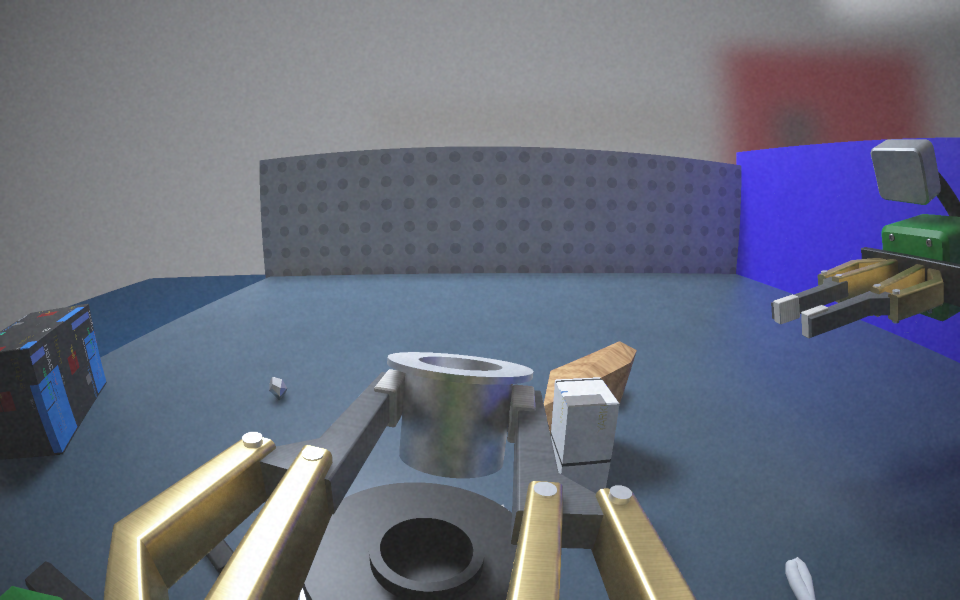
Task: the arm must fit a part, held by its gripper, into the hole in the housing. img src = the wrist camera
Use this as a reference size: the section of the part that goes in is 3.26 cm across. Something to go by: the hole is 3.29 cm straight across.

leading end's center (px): (451, 457)
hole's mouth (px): (426, 547)
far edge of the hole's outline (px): (428, 517)
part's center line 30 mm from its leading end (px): (460, 364)
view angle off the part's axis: 69°
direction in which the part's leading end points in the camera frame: [-0.10, 0.99, -0.03]
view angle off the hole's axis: 43°
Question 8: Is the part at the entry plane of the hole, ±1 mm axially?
no
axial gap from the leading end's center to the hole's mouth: 38 mm
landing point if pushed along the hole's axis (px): (446, 541)
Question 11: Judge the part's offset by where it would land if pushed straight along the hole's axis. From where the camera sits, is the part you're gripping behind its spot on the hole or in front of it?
Behind
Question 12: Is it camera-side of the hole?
No.
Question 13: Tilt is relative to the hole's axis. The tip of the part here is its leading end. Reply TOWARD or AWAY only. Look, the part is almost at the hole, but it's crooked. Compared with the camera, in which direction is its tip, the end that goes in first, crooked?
TOWARD
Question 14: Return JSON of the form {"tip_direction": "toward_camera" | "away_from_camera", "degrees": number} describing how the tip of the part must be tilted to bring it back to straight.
{"tip_direction": "away_from_camera", "degrees": 14}
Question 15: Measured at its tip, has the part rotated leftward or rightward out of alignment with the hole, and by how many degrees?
Leftward, 2°
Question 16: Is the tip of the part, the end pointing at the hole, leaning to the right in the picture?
No
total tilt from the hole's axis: 14°
